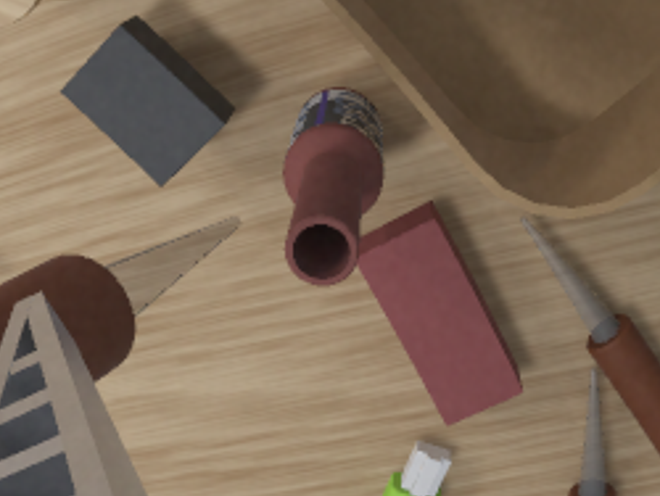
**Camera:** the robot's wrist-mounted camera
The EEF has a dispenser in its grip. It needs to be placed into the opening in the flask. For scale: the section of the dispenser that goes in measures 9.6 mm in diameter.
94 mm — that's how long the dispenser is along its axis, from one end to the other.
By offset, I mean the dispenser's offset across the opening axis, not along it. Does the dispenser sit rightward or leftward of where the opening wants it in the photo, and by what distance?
Leftward, 16.0 mm
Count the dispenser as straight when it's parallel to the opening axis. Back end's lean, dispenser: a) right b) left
b
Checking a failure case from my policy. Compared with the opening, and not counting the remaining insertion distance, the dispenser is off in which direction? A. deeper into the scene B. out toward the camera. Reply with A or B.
B
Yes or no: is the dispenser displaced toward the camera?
Yes
